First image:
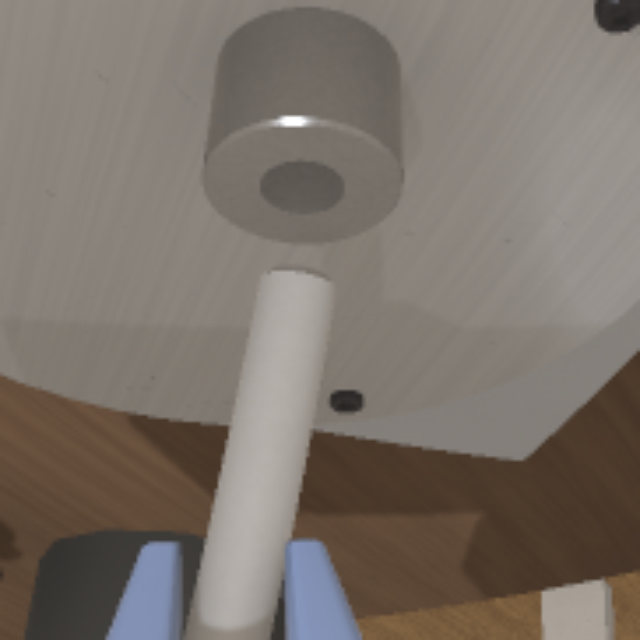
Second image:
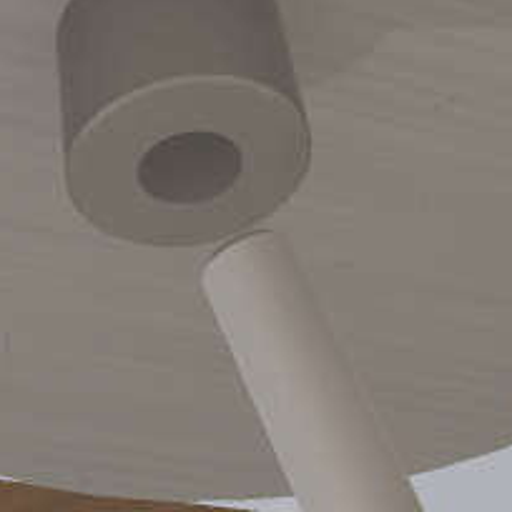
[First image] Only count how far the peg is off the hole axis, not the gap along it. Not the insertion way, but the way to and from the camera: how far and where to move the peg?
2.6 mm closer to the camera

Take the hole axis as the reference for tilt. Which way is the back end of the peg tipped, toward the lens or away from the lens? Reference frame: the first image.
Away from the lens

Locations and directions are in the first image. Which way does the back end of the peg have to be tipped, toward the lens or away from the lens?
Toward the lens

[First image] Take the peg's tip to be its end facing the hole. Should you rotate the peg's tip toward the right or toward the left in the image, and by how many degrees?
Toward the left, 6°

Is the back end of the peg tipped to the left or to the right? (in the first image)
left
